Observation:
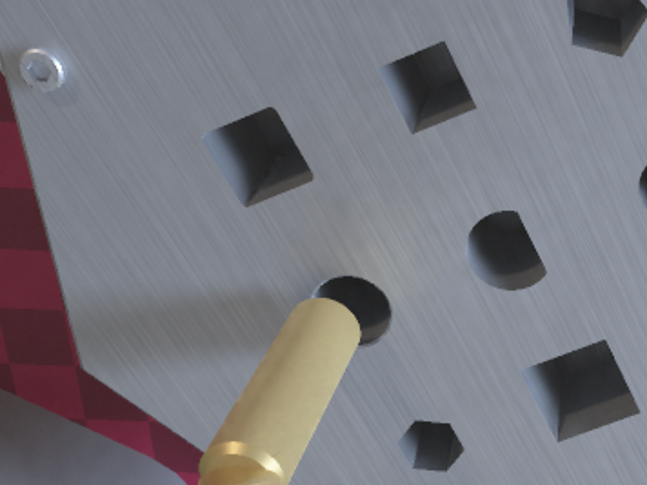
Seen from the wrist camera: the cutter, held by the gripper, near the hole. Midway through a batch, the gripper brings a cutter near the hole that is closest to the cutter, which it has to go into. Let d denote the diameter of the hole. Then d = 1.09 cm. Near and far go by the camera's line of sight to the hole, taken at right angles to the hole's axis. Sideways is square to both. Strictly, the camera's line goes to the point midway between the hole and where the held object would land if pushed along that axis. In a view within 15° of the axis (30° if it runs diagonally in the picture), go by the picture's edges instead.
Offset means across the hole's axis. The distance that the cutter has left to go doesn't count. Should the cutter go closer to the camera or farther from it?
Closer
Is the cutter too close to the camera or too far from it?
Too far
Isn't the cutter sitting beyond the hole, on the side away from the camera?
Yes
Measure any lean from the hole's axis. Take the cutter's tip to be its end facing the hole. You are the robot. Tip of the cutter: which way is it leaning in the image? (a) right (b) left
a
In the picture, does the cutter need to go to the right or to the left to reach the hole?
It needs to go to the right.
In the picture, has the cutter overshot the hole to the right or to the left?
It has overshot to the left.
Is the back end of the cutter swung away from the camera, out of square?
Yes
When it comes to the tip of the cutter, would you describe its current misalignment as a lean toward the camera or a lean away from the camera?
Toward
